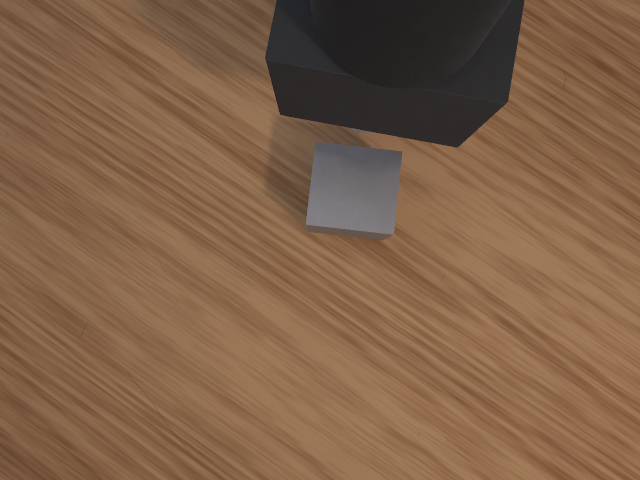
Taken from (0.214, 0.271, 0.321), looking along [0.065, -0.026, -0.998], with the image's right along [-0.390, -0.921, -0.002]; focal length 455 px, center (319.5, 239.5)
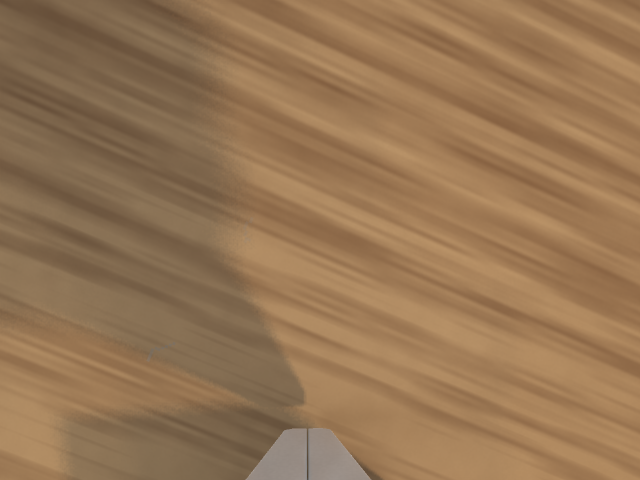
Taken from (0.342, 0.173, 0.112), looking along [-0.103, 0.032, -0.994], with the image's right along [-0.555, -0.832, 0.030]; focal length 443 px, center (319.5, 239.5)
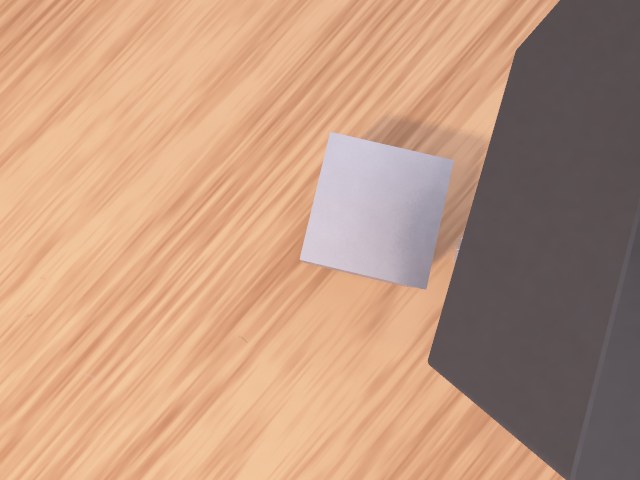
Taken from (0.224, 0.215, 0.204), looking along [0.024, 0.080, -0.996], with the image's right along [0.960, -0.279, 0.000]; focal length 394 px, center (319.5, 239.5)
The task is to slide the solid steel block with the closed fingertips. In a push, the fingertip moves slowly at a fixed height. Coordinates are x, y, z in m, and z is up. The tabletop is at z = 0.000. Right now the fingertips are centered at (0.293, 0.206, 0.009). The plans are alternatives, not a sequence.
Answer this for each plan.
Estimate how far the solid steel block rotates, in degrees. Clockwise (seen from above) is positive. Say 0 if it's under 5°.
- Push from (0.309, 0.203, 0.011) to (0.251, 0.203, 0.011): 23
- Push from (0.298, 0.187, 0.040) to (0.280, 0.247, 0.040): -20
